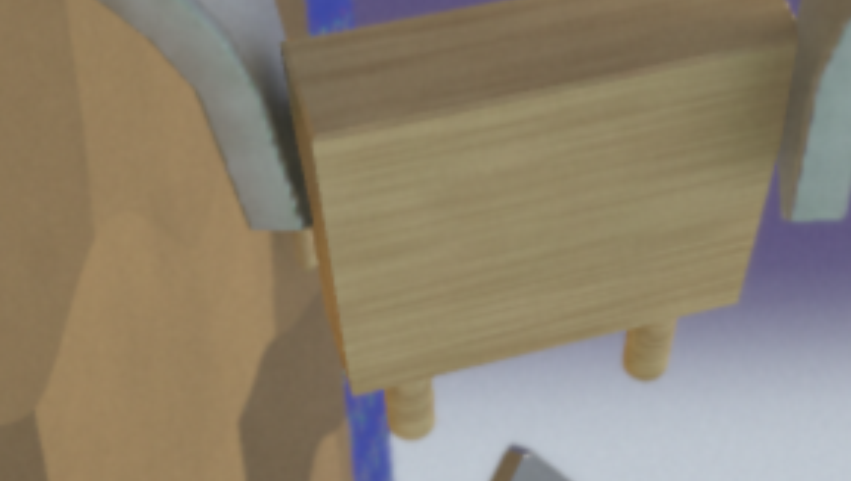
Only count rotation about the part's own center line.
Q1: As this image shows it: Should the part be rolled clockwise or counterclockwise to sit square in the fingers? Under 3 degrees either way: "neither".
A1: Clockwise
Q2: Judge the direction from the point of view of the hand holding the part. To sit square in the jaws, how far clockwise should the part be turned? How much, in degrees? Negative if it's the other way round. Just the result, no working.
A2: +18
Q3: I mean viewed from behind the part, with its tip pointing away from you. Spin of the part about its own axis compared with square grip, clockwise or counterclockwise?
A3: Counterclockwise
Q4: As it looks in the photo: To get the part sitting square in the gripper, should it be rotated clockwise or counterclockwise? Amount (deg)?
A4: Clockwise, 18 degrees
